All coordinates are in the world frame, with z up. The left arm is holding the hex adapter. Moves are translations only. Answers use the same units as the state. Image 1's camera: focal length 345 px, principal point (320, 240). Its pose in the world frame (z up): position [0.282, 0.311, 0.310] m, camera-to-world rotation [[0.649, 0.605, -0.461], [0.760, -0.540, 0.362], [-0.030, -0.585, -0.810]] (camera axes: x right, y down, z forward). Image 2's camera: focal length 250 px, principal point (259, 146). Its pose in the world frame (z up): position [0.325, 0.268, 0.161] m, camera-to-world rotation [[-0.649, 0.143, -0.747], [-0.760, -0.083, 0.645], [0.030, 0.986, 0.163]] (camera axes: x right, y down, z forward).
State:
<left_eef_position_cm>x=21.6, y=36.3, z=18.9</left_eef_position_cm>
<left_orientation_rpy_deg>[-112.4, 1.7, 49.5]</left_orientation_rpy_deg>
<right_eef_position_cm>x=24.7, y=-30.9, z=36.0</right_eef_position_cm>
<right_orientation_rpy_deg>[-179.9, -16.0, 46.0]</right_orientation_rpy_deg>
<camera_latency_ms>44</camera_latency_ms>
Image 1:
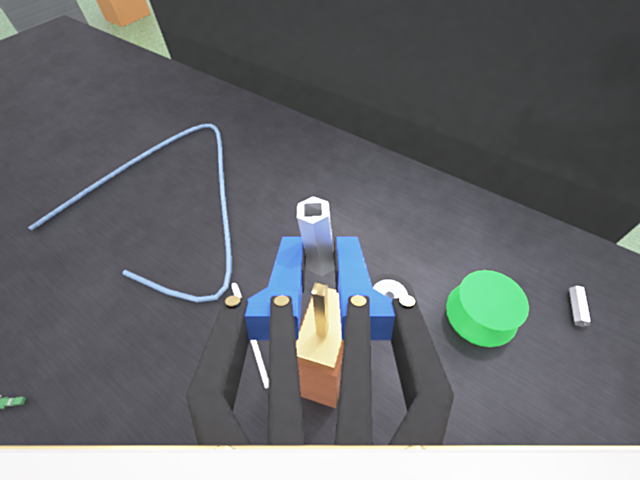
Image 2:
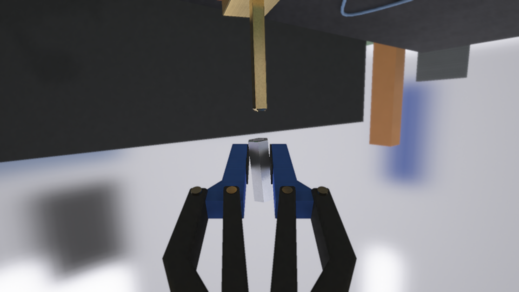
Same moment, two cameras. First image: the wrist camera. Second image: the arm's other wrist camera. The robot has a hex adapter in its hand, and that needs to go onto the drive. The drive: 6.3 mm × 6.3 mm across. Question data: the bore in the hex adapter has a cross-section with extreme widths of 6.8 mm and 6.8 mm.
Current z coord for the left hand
18.9
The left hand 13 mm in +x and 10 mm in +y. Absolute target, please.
x=22.9, y=37.3, z=18.9
